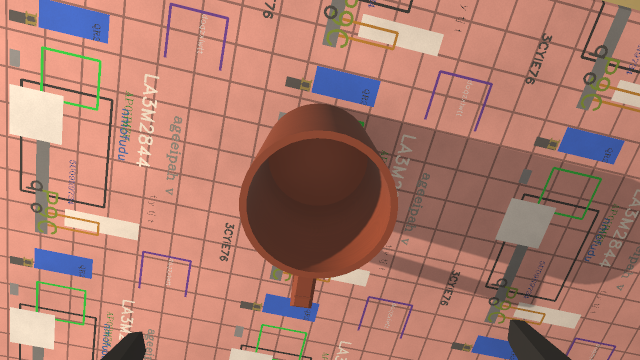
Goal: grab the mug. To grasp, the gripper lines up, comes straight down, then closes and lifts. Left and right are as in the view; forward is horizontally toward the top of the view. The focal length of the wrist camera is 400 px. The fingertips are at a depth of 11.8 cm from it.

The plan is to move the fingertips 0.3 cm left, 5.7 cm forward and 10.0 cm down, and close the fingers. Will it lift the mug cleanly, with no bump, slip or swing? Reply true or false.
false
